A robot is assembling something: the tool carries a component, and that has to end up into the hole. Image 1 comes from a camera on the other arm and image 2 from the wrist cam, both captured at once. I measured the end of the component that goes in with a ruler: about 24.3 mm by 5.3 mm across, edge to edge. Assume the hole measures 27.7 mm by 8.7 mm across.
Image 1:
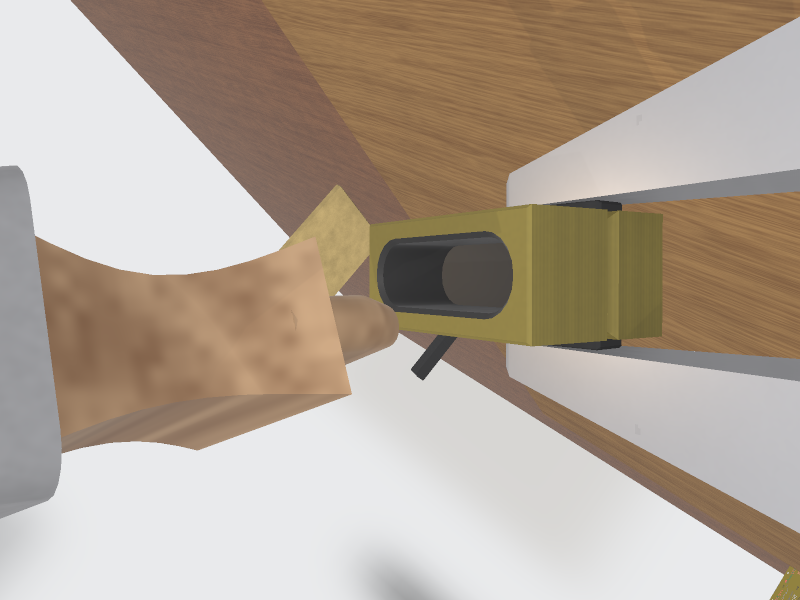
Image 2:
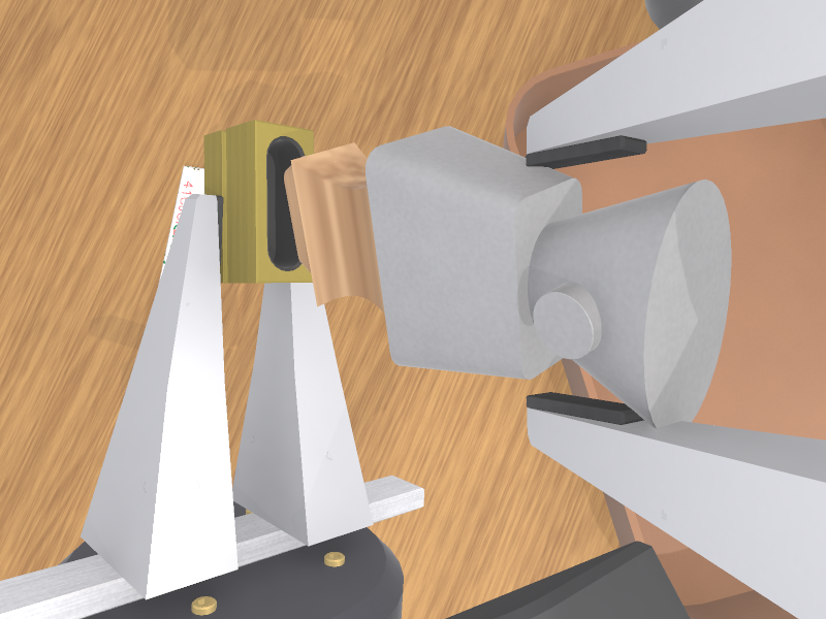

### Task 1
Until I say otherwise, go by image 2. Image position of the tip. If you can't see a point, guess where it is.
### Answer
[300, 216]
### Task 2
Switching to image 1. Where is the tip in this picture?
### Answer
[338, 346]
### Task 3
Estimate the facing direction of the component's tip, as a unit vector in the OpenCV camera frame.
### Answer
[0.71, -0.01, 0.71]
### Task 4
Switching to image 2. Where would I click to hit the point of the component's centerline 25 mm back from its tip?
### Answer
[386, 238]
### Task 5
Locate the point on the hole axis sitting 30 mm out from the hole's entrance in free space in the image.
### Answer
[379, 190]
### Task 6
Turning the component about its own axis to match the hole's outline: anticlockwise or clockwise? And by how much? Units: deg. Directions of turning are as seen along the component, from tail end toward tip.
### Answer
Clockwise, 19.9°
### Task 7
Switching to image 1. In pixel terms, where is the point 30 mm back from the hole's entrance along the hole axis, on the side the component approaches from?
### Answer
[195, 275]
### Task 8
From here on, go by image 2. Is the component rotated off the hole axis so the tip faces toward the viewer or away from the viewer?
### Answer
Away
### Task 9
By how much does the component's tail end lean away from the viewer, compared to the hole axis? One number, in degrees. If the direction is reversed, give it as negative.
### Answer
-2.4
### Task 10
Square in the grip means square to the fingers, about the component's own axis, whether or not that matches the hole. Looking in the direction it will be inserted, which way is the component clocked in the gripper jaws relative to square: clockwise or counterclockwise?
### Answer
Counterclockwise
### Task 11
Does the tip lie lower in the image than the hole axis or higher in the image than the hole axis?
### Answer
Lower
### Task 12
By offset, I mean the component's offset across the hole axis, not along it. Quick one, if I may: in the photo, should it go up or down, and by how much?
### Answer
Up, 2.9 mm
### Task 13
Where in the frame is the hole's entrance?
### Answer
[286, 204]
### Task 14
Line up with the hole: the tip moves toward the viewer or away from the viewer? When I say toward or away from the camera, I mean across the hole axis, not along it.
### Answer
Away
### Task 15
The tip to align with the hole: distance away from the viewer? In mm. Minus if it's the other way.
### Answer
8.4
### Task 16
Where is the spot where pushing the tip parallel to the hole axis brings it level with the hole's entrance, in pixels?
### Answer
[255, 221]
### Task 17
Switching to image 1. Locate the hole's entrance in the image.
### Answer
[435, 275]
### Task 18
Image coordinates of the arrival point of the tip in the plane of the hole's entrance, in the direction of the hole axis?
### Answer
[455, 339]
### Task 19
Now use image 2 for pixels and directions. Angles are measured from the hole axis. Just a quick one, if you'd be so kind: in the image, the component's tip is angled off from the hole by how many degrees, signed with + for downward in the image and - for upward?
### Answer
-12.1°
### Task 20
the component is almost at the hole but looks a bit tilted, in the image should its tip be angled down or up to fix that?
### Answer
its tip should be angled down.
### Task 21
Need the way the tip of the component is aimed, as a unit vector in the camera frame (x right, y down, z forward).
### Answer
[-0.69, -0.22, 0.69]
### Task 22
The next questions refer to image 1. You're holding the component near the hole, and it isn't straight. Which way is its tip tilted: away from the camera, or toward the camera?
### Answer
away
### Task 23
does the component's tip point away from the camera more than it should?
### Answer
yes
